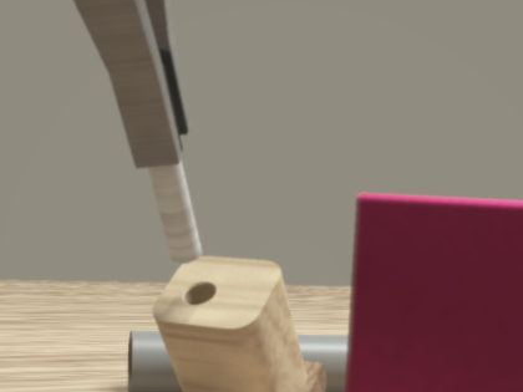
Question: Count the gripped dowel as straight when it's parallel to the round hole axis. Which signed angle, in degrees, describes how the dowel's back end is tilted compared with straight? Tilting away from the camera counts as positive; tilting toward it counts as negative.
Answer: +3°
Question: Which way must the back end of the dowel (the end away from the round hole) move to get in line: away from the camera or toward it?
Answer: Toward it
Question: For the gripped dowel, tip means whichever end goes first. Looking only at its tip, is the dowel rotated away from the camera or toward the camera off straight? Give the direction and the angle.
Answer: Toward the camera, 3°
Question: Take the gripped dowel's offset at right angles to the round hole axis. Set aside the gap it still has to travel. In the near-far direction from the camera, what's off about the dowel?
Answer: It's too far from the camera.
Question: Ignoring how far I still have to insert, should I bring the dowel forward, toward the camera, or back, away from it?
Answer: I should bring it forward.
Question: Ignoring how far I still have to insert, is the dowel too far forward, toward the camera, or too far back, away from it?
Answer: It's too far back.
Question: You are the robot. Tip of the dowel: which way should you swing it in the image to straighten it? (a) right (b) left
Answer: a
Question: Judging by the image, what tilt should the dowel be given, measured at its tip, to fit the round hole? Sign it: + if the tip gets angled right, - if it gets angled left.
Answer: 4°
